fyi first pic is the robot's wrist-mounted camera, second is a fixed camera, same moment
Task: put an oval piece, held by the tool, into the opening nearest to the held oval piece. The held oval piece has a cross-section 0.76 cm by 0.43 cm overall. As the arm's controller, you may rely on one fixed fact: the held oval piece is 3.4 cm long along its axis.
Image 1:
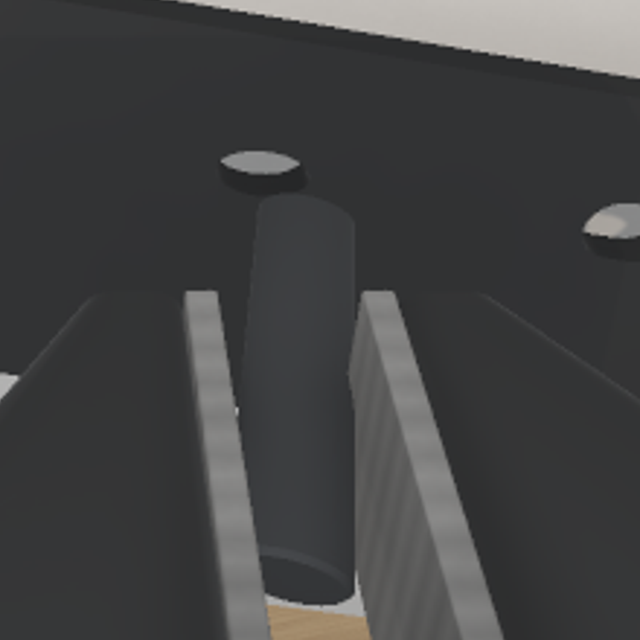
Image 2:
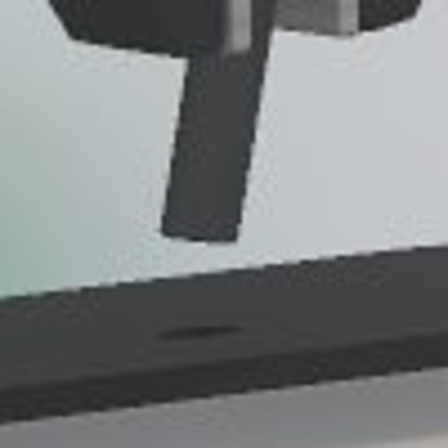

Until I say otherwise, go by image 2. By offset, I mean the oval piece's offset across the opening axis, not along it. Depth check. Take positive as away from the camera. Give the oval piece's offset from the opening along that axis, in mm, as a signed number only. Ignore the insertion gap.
-3.7
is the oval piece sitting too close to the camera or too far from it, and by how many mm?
too close to the camera, 3.7 mm
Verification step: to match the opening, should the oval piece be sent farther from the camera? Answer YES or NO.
YES
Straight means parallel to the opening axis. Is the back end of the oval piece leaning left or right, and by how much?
Right, 11°
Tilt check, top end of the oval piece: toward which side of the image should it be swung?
Left
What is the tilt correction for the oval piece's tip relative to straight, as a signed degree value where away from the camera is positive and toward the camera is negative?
+4°
